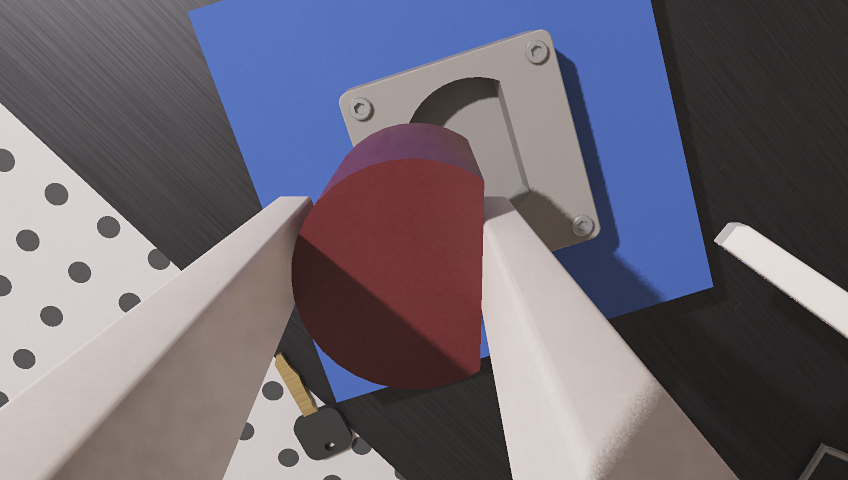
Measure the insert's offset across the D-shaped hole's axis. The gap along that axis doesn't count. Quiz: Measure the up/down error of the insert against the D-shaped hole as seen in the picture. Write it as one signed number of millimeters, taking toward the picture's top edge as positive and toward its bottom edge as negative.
-7.9 mm
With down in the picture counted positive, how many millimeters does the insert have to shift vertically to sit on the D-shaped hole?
-7.9 mm
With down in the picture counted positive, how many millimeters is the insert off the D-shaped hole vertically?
7.9 mm
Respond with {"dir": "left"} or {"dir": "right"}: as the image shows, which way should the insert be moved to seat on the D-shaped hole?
{"dir": "right"}
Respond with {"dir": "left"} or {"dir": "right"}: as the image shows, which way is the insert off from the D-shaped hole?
{"dir": "left"}
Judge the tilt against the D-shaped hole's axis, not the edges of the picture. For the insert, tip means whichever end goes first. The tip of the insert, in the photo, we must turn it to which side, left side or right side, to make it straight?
left
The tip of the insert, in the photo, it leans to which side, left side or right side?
right
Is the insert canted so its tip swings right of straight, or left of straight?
Right
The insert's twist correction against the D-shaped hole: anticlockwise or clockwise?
The twist correction is anticlockwise.
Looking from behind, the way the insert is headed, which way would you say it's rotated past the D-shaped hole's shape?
Clockwise.
